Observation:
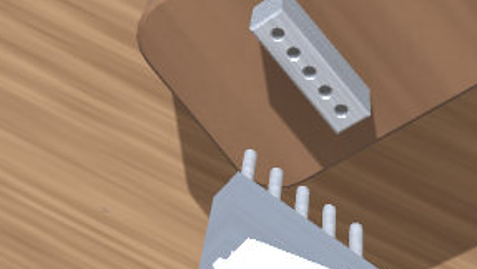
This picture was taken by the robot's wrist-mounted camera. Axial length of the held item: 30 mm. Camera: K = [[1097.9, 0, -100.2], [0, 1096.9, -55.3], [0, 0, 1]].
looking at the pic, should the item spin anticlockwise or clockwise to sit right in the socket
clockwise
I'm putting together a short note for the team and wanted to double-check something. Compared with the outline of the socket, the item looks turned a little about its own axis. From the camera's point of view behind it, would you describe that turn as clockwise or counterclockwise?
Counterclockwise
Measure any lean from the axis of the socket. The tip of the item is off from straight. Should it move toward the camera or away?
away
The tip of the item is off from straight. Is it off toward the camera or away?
toward
